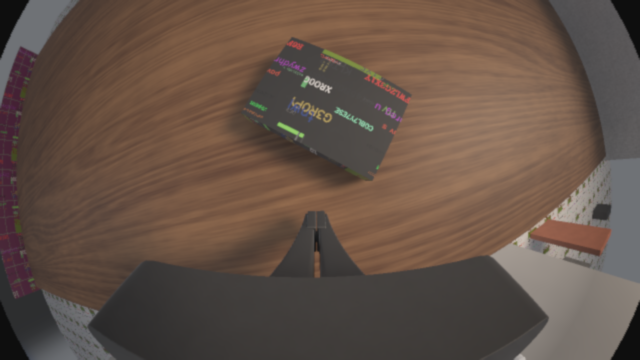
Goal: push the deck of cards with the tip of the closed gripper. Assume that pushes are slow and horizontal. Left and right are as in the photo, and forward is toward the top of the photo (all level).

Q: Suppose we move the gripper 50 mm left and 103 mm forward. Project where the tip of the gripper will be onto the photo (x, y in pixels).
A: (247, 75)

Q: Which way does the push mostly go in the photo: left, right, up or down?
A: up

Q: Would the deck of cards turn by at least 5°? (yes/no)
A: yes

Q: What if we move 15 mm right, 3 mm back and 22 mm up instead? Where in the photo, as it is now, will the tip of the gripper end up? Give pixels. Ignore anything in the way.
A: (343, 234)

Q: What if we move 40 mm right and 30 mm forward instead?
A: (377, 176)

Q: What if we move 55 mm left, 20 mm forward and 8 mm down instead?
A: (238, 190)

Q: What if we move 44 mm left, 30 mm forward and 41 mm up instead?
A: (224, 175)

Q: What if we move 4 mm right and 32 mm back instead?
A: (321, 267)
